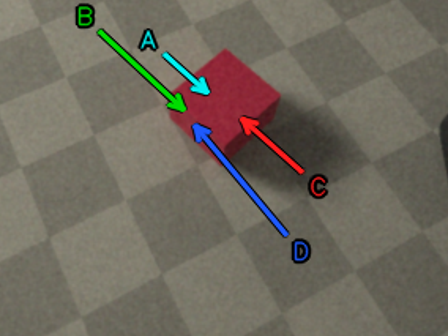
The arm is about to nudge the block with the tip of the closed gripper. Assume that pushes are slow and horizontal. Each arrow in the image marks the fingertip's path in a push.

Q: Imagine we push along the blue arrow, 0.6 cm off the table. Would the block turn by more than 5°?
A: Yes.
